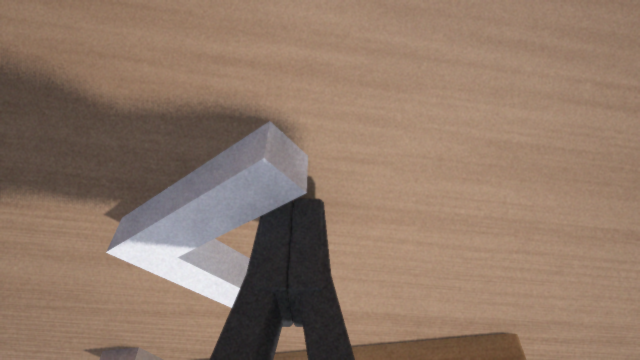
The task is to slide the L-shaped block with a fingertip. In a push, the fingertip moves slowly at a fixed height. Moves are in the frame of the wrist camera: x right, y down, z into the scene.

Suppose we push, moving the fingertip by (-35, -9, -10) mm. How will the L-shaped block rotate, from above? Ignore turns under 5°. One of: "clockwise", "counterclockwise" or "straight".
counterclockwise

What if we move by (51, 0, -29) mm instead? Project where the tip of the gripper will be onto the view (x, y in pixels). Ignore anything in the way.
(487, 235)
